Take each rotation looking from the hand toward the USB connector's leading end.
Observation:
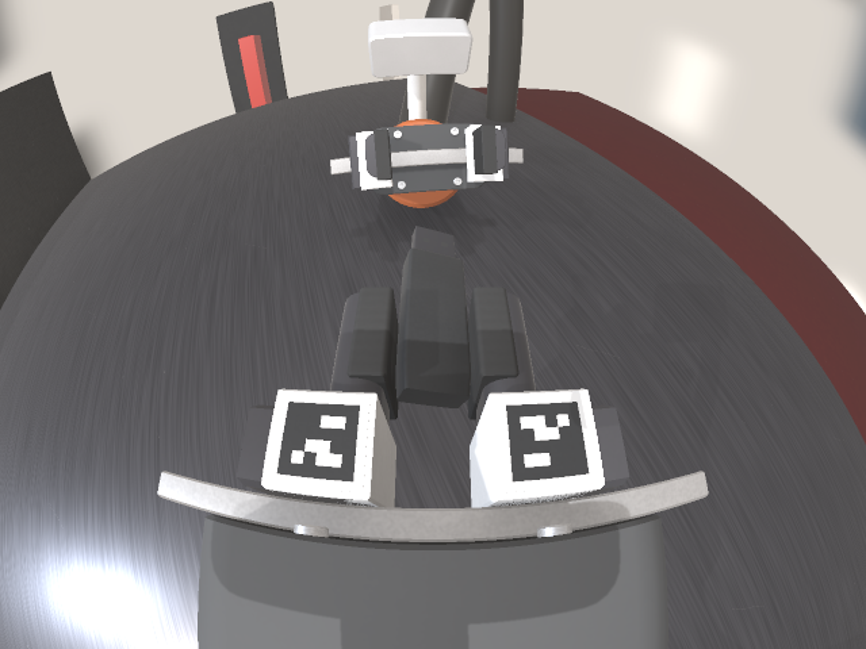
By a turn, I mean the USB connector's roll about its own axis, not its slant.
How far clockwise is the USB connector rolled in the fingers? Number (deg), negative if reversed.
19

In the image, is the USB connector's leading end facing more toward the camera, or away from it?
Away

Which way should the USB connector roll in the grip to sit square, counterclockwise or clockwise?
Counterclockwise
